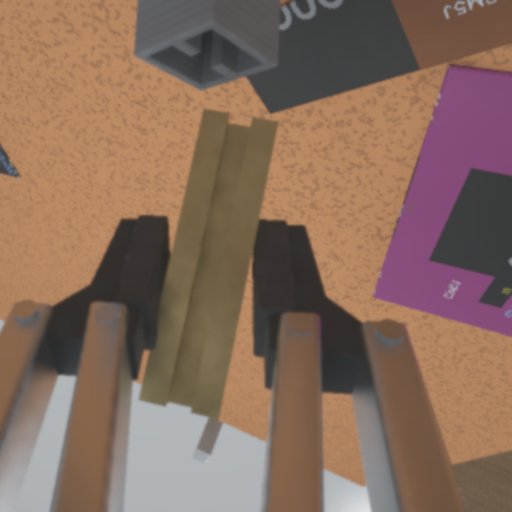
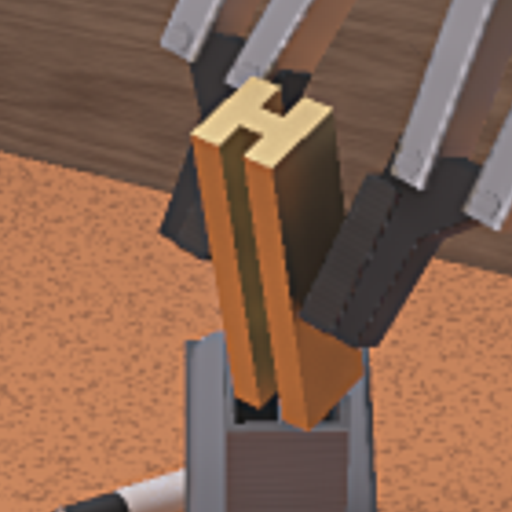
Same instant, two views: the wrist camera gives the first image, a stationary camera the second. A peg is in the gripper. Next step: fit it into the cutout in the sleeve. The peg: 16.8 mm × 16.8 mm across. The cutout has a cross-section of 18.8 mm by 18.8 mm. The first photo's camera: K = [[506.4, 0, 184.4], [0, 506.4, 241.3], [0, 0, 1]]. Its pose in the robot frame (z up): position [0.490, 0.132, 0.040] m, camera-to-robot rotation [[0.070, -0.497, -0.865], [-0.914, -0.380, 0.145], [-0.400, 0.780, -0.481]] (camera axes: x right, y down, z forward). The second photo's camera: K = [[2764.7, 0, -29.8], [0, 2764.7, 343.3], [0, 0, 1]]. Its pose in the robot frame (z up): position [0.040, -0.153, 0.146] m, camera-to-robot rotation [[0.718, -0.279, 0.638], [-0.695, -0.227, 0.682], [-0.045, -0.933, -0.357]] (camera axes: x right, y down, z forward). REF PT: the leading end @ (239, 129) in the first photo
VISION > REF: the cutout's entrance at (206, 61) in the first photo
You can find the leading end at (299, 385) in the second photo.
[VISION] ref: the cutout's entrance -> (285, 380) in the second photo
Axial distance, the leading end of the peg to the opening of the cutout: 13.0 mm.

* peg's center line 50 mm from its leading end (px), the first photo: (195, 339)
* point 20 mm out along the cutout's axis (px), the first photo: (201, 147)
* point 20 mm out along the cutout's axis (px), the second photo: (286, 315)
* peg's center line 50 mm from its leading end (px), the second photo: (270, 183)
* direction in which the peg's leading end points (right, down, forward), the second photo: [0.18, 0.70, 0.70]
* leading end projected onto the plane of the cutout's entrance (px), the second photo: (298, 427)
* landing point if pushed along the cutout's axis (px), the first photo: (242, 76)
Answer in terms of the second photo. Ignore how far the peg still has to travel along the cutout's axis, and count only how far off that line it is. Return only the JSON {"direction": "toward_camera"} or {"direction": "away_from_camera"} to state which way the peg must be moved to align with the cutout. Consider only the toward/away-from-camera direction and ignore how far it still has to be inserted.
{"direction": "away_from_camera"}
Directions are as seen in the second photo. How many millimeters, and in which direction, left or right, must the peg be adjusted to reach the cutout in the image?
2.5 mm, left
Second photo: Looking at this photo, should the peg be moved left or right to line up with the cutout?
It should be moved left.
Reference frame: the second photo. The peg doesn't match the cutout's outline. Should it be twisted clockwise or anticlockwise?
anticlockwise
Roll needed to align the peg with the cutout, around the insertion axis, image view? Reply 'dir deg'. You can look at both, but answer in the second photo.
ccw 38.0
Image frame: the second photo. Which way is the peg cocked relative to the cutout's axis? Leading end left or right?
right
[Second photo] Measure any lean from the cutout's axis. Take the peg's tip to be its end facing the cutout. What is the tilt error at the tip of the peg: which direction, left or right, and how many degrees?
Right, 6.3°
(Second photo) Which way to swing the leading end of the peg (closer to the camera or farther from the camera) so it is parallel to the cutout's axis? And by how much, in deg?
farther, 6.8°
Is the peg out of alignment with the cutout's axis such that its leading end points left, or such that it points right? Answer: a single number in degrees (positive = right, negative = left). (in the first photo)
9.1
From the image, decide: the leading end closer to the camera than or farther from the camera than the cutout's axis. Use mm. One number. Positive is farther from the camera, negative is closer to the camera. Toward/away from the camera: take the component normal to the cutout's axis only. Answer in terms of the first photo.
7.0
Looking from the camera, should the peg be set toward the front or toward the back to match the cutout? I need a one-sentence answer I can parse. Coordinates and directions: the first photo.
It should be set toward the front.
